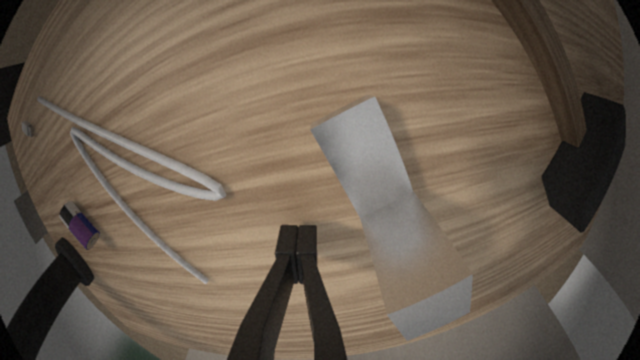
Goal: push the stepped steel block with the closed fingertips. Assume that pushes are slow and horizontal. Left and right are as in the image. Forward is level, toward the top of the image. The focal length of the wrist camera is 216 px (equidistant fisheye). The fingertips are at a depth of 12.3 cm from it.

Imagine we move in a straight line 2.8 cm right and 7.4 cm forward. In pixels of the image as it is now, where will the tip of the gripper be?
[355, 109]

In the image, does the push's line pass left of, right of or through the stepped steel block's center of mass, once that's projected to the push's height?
Left of it

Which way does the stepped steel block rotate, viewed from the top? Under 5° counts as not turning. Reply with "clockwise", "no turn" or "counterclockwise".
clockwise

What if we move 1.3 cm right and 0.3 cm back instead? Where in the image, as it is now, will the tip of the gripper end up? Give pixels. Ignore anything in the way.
[322, 245]

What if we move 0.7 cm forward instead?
[298, 232]

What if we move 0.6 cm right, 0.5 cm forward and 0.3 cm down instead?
[309, 231]
